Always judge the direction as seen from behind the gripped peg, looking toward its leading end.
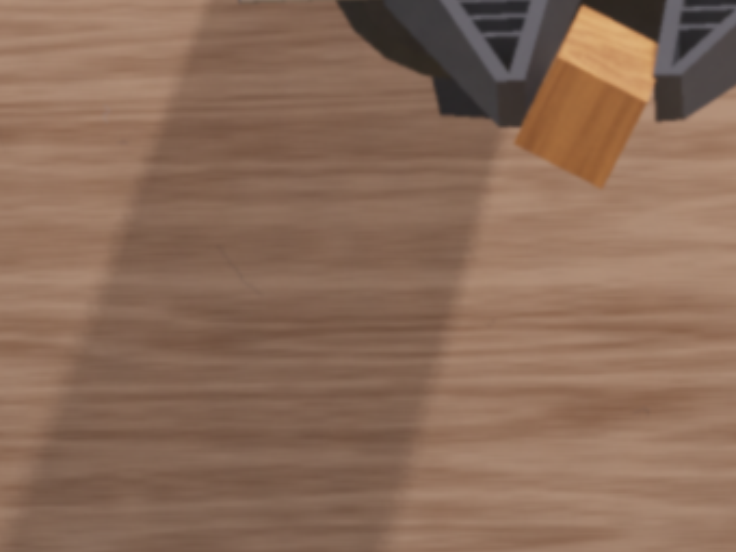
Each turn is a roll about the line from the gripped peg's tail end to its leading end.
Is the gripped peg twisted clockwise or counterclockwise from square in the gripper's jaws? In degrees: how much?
Counterclockwise, 30°

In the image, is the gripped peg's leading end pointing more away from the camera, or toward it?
Toward
